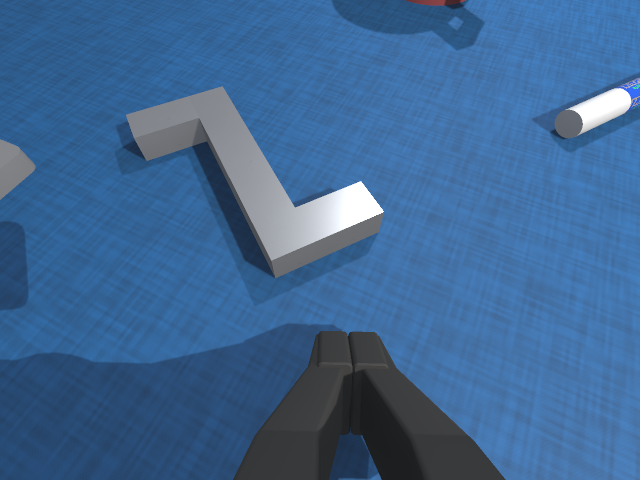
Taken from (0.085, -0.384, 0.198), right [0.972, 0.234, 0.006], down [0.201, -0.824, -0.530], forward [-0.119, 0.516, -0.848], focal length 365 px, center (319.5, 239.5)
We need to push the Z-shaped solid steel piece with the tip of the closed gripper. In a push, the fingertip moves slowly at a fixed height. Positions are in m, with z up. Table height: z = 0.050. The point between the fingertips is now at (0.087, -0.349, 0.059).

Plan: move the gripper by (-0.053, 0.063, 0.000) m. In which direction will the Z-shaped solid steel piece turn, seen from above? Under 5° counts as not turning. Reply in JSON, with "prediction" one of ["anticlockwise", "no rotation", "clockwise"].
{"prediction": "no rotation"}

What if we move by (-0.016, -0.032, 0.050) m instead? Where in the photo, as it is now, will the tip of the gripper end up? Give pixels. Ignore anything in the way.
(261, 436)

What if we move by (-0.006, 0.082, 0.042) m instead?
(381, 124)
